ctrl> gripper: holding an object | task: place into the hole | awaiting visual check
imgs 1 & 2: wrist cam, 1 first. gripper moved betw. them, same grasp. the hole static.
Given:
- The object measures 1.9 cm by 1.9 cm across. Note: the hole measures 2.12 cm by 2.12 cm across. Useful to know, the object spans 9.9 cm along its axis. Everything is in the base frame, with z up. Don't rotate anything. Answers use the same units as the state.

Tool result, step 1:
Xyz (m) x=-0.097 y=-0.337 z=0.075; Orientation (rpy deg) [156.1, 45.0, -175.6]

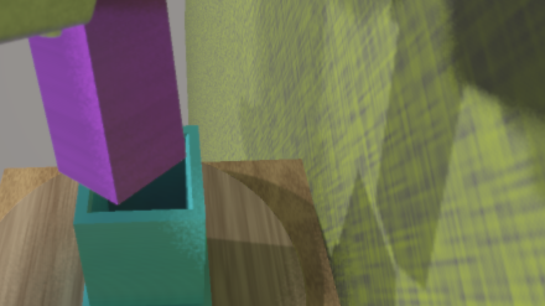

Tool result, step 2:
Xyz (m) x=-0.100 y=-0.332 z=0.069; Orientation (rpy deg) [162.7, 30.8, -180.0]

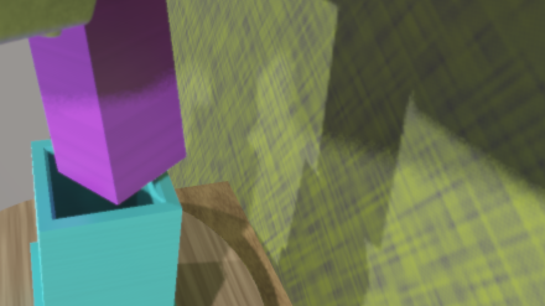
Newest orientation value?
[162.7, 30.8, -180.0]
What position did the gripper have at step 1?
x=-0.097 y=-0.337 z=0.075
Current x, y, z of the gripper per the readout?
x=-0.100 y=-0.332 z=0.069
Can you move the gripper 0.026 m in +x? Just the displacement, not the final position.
x=0.026 y=0.000 z=0.000
